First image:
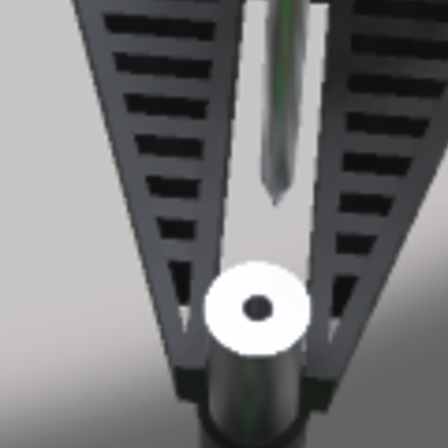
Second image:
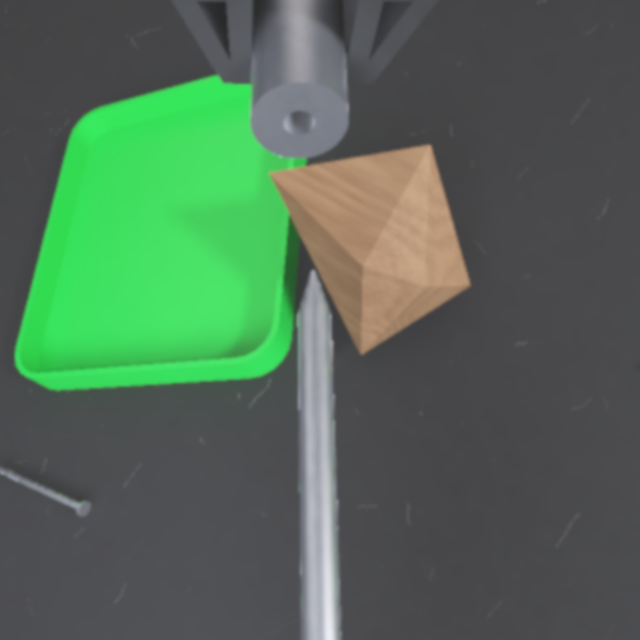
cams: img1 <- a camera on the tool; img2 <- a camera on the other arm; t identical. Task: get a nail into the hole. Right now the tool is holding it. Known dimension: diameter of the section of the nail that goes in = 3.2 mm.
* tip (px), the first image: (275, 204)
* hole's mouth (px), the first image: (257, 308)
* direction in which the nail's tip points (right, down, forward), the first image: [-0.02, 0.37, 0.93]
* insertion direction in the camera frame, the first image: [-0.02, 0.37, 0.93]
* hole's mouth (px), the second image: (299, 123)
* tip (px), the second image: (313, 272)
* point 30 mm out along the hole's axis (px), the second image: (302, 370)
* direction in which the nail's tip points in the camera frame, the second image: [0.01, -0.93, 0.36]
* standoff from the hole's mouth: 19.4 mm
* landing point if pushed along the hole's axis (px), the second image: (310, 122)
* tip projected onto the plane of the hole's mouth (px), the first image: (269, 308)
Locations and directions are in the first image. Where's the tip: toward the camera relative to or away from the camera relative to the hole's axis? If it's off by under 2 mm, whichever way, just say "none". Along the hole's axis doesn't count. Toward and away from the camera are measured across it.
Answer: none
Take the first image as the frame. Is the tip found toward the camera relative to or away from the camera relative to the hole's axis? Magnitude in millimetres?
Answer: away, 0.1 mm
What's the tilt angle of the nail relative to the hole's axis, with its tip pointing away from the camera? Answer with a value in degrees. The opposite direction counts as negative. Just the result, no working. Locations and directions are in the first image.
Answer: 0.0
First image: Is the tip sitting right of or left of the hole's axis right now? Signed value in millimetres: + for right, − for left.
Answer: 1.2
